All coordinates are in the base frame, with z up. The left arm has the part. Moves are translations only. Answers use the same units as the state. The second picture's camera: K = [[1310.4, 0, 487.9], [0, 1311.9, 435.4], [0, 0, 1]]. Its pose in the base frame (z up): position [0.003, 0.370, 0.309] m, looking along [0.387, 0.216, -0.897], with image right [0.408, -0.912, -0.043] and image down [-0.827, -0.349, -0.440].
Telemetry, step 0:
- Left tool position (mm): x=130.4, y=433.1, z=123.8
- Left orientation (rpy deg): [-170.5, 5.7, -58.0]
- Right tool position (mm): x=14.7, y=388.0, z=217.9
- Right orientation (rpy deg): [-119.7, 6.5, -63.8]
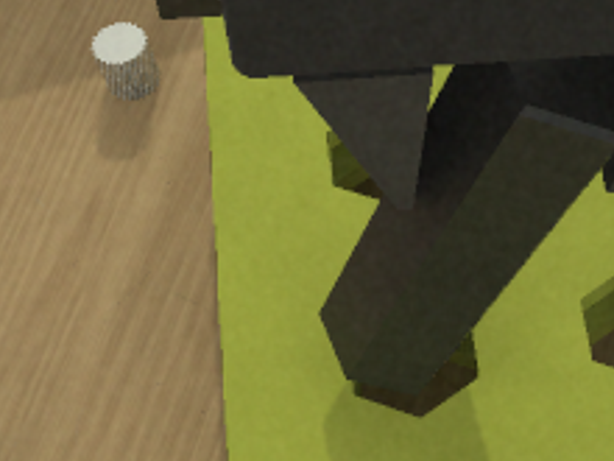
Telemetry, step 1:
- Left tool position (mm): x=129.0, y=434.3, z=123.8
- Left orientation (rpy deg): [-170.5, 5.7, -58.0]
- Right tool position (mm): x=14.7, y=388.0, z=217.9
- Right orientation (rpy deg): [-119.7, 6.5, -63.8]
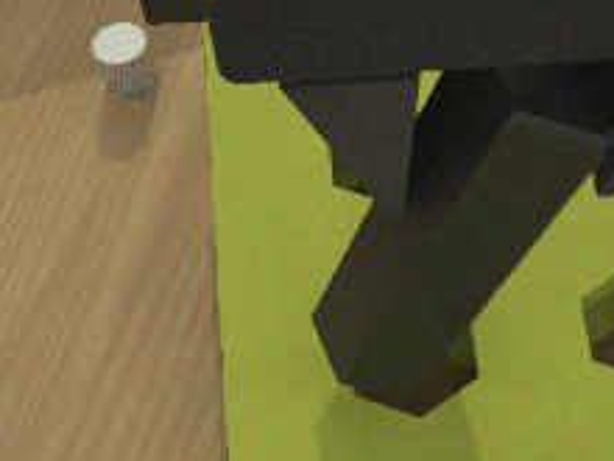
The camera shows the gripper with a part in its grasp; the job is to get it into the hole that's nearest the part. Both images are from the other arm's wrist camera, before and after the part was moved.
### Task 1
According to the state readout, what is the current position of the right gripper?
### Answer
x=14.7, y=388.0, z=217.9
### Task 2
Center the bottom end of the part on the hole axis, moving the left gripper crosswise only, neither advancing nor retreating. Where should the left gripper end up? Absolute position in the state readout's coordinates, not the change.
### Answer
x=130.5, y=427.8, z=123.8
